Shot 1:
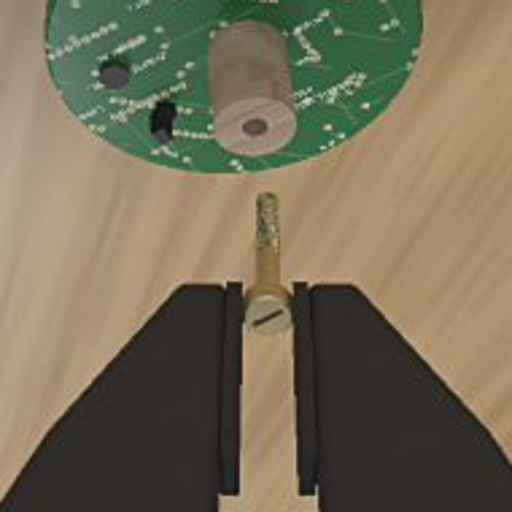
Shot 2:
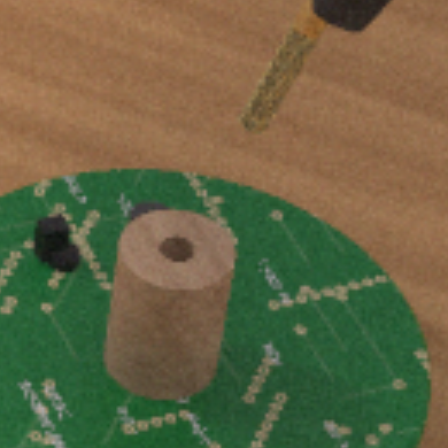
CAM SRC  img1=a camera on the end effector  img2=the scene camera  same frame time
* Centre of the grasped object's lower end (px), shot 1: (266, 200)
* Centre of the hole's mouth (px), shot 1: (254, 127)
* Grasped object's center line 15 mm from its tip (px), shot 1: (267, 270)
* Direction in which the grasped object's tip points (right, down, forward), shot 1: [0.00, -0.53, 0.85]
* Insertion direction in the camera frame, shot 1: [-0.08, -0.75, 0.65]
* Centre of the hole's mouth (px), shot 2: (177, 249)
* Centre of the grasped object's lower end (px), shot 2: (251, 124)
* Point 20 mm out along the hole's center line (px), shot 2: (200, 98)
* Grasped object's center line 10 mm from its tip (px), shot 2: (296, 47)
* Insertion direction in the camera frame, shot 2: [-0.04, 0.67, 0.75]
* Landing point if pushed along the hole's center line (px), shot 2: (228, 256)
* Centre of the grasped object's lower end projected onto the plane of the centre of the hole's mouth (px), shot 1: (256, 101)
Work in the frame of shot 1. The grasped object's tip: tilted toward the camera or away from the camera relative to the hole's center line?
Away
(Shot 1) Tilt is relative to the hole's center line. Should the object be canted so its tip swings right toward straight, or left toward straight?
Left
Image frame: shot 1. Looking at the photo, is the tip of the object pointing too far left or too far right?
It's pointing too far right.
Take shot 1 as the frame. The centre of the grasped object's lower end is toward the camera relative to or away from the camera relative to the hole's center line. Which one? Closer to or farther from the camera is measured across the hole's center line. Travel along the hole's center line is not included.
Toward
